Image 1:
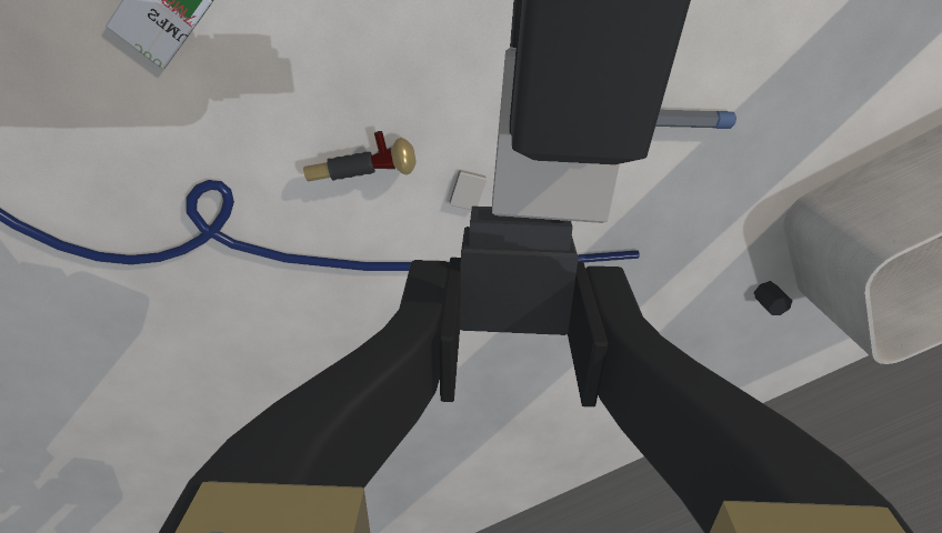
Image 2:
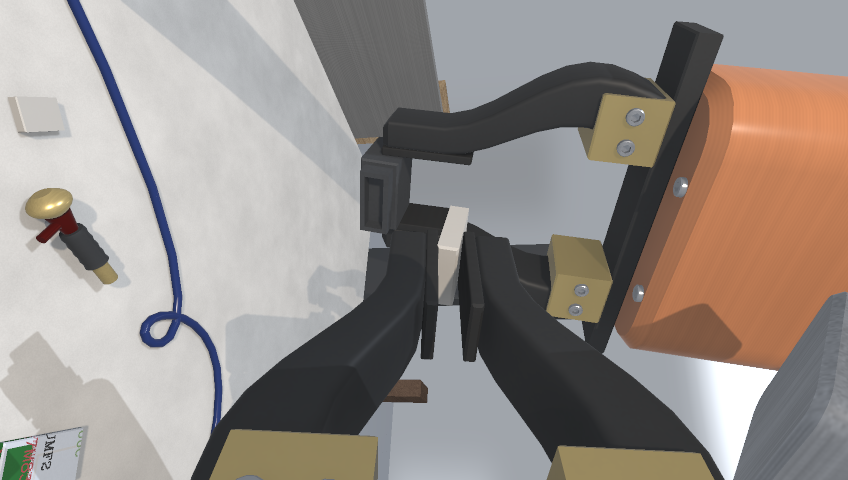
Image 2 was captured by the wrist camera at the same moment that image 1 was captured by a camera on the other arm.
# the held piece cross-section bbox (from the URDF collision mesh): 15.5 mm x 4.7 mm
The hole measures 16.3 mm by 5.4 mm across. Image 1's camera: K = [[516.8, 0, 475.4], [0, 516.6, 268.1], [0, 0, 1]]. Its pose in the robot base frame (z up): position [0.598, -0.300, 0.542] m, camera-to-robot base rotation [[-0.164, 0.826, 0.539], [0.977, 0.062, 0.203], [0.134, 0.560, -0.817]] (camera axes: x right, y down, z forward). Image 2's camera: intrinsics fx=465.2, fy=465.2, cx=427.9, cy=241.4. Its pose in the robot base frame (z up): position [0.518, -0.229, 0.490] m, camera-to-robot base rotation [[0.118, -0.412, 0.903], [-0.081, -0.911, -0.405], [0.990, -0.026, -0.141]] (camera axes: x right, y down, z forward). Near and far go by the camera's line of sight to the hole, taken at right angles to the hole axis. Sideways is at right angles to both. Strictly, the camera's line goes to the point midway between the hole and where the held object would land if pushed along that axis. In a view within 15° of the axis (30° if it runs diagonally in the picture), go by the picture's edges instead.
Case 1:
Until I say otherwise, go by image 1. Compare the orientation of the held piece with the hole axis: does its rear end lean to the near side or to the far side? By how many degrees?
0°
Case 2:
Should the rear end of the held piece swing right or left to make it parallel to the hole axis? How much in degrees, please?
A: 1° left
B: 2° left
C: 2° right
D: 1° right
B
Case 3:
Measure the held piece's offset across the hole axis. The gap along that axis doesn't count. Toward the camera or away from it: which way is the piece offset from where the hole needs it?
Toward
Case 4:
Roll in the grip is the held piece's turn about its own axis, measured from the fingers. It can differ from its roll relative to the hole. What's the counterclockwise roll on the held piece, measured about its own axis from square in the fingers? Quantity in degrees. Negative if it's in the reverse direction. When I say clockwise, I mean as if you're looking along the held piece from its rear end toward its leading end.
0
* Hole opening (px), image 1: [520, 216]
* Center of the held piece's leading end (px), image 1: [547, 213]
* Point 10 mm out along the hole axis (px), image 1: [524, 165]
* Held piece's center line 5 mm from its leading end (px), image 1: [552, 179]
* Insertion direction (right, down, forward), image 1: [-0.03, 0.88, 0.48]
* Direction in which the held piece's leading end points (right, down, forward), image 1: [-0.07, 0.87, 0.49]
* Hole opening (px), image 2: [373, 203]
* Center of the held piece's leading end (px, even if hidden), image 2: [456, 233]
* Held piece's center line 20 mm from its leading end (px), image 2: [445, 276]
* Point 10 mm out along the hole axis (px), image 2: [362, 220]
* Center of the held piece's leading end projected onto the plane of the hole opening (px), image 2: [462, 212]
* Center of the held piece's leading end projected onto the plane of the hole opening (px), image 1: [540, 284]
